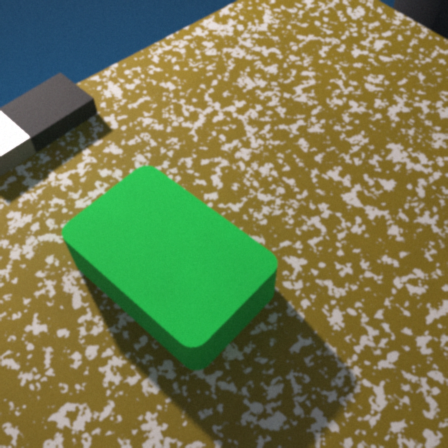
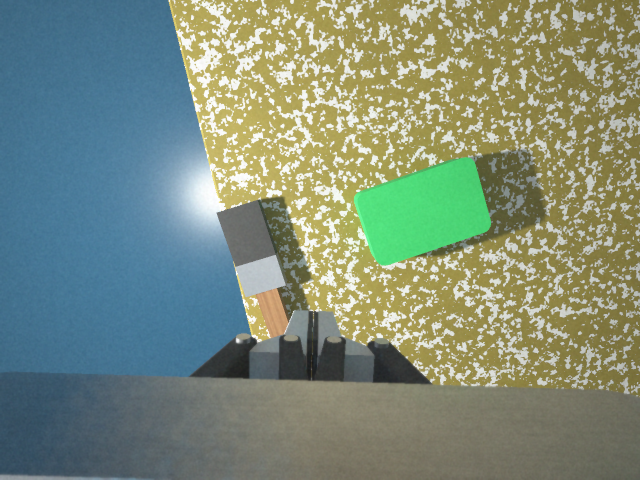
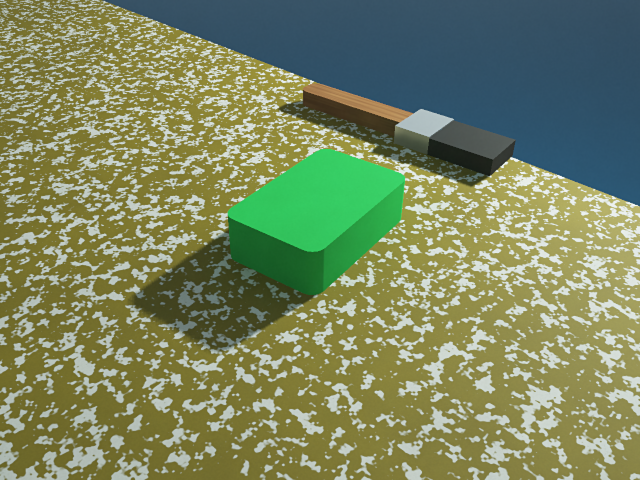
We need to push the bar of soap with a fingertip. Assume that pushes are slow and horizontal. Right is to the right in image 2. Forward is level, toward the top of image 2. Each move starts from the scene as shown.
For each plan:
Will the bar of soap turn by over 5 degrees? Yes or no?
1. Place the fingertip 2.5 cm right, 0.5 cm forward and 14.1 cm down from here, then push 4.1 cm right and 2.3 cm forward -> No
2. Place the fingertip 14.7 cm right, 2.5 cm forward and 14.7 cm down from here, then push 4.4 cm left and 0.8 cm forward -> No
